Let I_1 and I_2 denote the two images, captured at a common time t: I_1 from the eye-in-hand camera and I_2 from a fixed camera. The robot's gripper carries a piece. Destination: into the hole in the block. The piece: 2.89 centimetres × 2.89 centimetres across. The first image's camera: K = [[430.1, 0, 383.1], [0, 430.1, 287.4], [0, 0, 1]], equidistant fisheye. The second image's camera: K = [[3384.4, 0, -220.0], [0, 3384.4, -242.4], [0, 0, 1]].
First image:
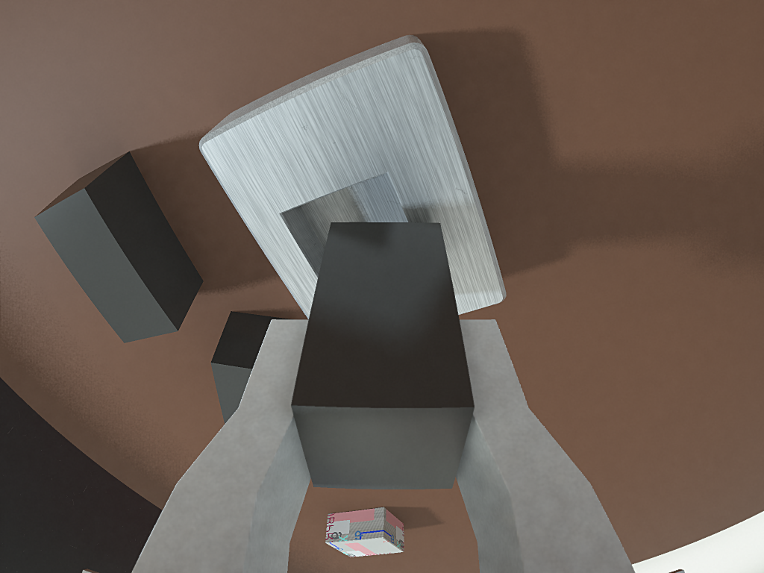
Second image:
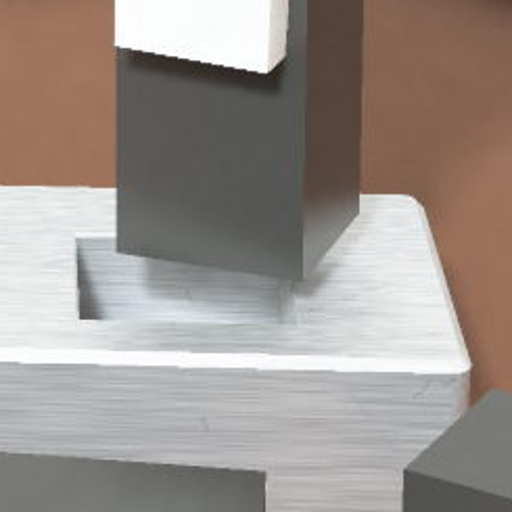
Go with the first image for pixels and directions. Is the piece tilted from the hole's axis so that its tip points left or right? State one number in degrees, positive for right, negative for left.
0

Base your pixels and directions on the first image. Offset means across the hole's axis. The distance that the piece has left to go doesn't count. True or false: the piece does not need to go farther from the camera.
True

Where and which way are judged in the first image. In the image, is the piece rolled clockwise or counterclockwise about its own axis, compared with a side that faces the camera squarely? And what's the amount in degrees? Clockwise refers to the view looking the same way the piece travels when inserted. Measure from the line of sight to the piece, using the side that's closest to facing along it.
counterclockwise, 1°

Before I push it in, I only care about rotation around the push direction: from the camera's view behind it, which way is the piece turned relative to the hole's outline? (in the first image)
Clockwise

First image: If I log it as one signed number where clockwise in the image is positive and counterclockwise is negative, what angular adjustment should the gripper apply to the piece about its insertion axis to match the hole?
-22°

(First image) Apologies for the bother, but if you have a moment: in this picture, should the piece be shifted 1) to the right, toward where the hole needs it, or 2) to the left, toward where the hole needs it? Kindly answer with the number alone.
2

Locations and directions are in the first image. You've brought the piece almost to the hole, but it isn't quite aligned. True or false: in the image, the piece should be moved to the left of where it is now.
True

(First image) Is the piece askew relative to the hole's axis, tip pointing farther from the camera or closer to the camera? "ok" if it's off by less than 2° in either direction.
ok

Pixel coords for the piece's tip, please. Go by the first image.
(385, 267)

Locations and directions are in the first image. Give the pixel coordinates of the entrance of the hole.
(355, 240)

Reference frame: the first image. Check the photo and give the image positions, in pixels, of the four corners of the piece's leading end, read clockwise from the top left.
(331, 222), (440, 222), (433, 307), (337, 306)

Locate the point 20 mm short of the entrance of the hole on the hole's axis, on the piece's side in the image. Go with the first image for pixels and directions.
(350, 283)

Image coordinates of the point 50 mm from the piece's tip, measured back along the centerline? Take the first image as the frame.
(383, 413)

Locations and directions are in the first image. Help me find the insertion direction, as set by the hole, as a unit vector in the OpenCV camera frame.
[0.01, -0.62, 0.78]

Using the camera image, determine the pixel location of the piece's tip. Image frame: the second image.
(239, 232)

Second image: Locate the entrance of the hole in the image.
(183, 277)

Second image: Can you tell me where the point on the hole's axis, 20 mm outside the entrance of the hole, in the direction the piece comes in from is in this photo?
(186, 152)

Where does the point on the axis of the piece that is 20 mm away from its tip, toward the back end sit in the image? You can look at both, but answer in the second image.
(240, 107)

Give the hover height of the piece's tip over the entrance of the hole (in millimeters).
5.1 mm

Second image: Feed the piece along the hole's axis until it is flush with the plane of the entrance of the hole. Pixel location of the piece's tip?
(238, 263)

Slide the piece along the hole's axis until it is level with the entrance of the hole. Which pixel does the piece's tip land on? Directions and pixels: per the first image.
(385, 257)

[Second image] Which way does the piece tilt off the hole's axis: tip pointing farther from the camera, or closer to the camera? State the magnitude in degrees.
0°

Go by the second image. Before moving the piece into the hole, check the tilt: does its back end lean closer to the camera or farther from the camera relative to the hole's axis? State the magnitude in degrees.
0°
